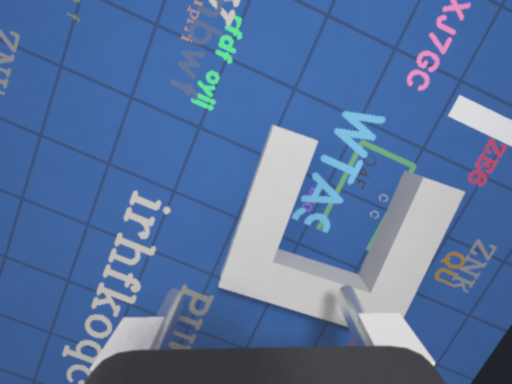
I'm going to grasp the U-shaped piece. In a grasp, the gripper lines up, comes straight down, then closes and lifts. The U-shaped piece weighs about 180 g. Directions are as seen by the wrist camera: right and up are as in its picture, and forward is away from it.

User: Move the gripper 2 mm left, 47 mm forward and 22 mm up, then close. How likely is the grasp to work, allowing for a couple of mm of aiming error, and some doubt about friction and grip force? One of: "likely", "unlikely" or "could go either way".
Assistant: likely

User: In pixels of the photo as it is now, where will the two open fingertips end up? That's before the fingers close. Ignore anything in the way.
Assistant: (195, 246) and (318, 243)

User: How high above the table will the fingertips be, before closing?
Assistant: 6 mm

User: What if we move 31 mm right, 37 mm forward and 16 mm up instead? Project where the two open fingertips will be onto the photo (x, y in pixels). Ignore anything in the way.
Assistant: (241, 257) and (371, 254)

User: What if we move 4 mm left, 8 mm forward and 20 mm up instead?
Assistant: (178, 260) and (327, 257)

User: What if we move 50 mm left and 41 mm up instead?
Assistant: (92, 225) and (247, 222)

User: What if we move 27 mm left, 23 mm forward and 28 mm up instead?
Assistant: (148, 242) and (285, 239)

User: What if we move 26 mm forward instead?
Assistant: (192, 287) and (328, 284)

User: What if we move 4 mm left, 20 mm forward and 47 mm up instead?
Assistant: (184, 212) and (324, 210)

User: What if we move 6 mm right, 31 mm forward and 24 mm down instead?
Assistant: (203, 321) and (335, 318)

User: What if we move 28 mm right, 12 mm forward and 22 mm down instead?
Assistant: (236, 330) and (382, 328)
